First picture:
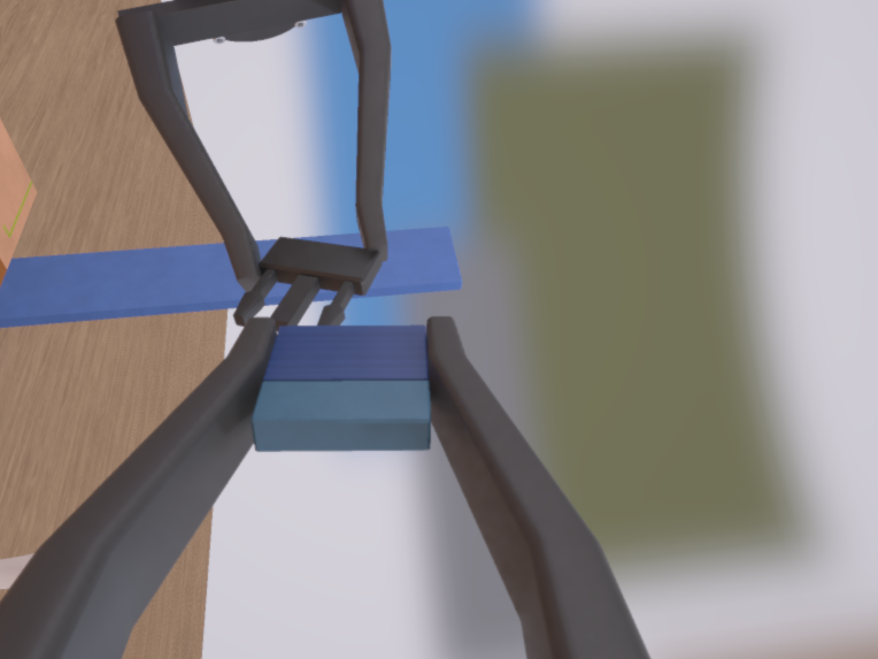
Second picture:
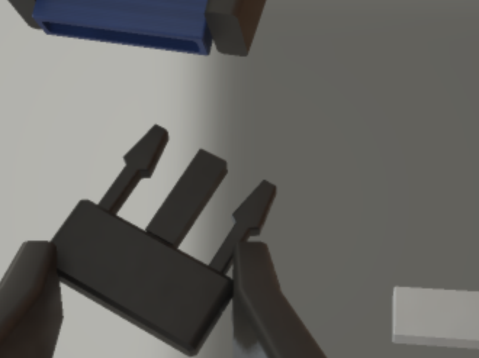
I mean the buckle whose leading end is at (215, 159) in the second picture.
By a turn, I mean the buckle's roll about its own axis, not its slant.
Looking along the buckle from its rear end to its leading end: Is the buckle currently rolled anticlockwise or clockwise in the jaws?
Anticlockwise

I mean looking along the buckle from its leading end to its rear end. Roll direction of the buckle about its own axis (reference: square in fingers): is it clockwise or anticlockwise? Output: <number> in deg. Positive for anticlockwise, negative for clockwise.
-4
